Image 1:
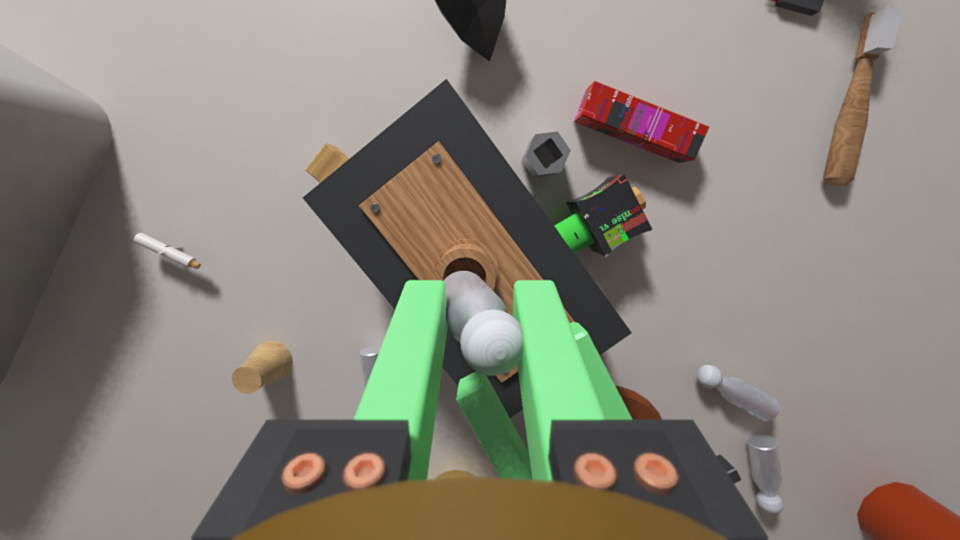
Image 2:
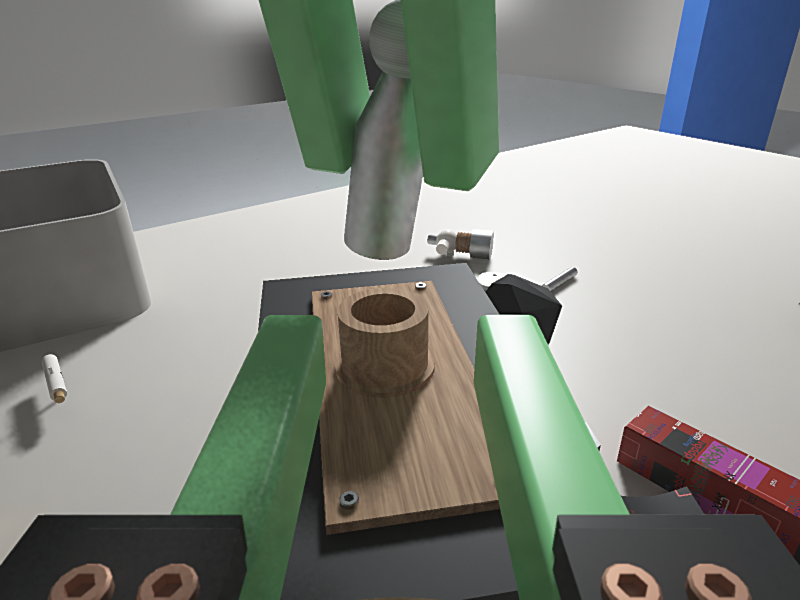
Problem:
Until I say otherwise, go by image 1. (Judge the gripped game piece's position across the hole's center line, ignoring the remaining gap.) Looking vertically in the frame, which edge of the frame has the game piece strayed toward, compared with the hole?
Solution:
The bottom edge
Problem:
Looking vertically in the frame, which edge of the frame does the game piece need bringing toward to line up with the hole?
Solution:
The top edge
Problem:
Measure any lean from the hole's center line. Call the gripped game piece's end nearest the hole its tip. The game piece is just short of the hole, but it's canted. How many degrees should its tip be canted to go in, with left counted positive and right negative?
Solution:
-11.0°
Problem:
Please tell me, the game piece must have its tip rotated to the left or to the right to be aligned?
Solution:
To the right.
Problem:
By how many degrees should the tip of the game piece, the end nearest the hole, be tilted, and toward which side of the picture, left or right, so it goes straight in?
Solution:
11.0° to the right
